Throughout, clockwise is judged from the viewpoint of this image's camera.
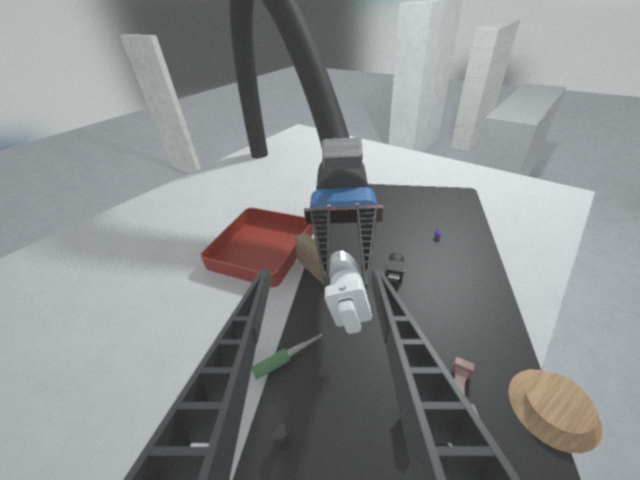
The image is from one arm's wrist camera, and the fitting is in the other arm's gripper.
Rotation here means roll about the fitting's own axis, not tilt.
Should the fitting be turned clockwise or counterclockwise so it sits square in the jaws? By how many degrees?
14° clockwise
